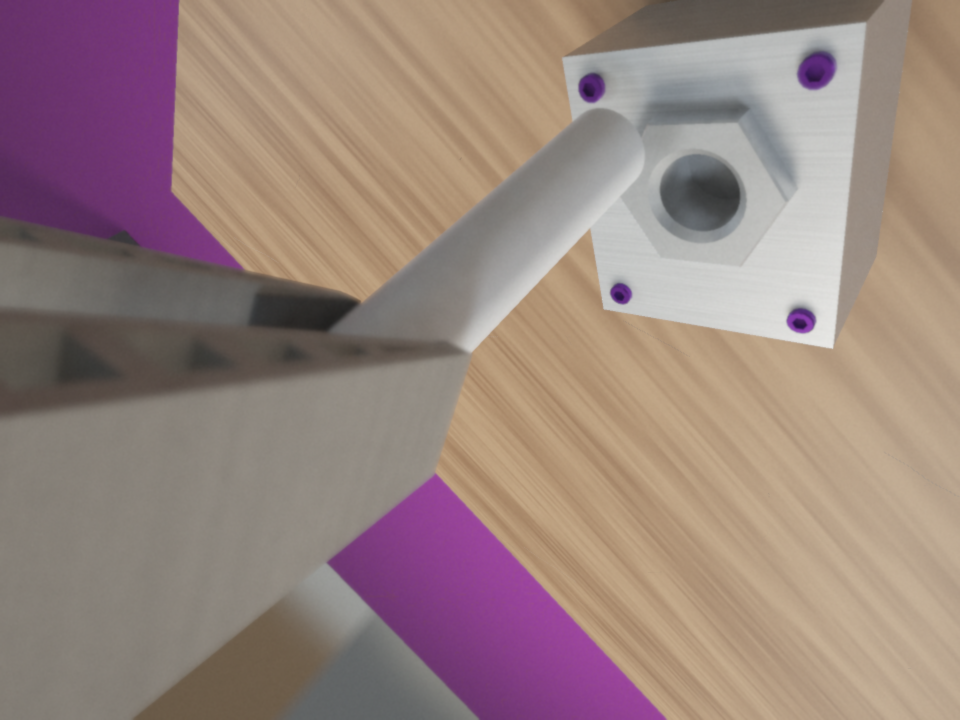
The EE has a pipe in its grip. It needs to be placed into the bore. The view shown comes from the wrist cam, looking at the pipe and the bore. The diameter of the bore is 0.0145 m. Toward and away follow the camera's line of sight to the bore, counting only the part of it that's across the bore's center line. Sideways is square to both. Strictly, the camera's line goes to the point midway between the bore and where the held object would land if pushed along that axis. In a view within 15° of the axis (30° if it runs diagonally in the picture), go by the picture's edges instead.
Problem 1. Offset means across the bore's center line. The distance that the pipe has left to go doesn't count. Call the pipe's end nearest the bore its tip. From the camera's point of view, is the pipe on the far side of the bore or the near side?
The far side

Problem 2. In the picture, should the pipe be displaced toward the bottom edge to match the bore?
Yes

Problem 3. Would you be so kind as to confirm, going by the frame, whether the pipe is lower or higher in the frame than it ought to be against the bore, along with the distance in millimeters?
Higher, 16.5 mm

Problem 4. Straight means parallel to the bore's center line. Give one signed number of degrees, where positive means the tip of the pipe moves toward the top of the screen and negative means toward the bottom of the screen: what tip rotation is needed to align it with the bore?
-1.9

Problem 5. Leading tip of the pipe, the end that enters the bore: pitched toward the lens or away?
Toward the lens
